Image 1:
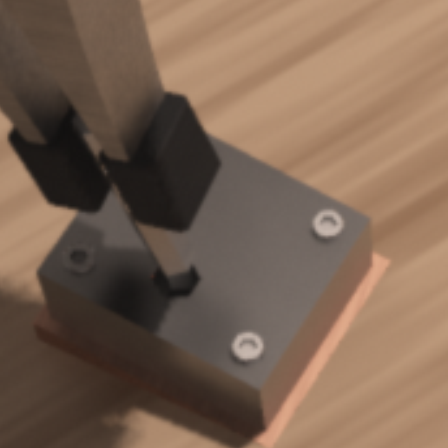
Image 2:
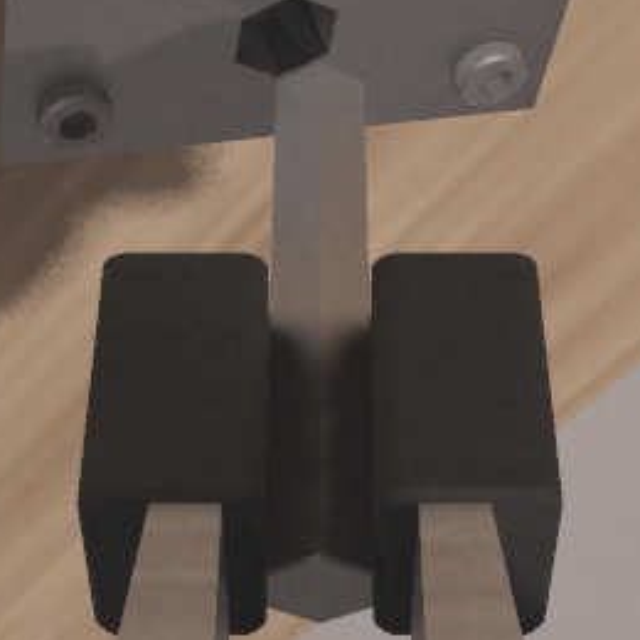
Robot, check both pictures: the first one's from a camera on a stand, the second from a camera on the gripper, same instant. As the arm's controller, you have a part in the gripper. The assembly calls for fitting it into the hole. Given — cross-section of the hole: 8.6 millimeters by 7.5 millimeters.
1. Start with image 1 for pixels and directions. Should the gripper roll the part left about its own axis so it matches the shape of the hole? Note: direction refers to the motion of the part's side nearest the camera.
yes
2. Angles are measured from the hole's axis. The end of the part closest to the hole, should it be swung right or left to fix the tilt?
It should be swung left.
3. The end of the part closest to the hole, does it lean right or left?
It leans right.
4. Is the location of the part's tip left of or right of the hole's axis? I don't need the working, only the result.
right
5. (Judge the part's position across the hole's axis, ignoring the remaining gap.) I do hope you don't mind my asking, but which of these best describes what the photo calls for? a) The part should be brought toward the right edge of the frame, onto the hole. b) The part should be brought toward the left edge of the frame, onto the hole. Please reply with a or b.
b
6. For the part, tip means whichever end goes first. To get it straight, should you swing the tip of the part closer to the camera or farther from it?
farther
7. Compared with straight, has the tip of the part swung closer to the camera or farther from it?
closer
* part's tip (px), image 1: [176, 259]
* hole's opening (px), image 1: [176, 278]
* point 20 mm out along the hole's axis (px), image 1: [166, 227]
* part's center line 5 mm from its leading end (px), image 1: [167, 243]
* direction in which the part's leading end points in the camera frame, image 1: [0.14, 0.49, 0.86]
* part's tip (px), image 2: [320, 98]
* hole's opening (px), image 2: [286, 37]
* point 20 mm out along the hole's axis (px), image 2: [364, 234]
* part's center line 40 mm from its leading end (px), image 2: [320, 573]
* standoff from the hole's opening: 7.2 mm
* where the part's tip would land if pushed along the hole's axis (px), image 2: [293, 31]
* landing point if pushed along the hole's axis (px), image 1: [180, 277]
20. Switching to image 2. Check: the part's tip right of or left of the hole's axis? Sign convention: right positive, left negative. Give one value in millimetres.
+0.6
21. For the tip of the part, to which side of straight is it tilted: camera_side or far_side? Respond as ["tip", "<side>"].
["tip", "far_side"]
